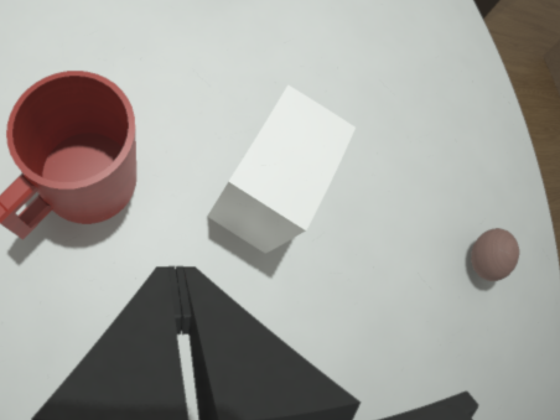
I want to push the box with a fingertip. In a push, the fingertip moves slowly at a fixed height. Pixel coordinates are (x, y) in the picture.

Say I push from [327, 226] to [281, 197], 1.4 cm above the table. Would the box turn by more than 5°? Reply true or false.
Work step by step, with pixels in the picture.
In the picture, it goes mostly left.
The center of mass is at [277, 175]. Projected to the push's height, it's at [267, 187].
The push's line passes through the center of mass.
Pushing left, through the center of mass, slides it with almost no turn.
Answer: false
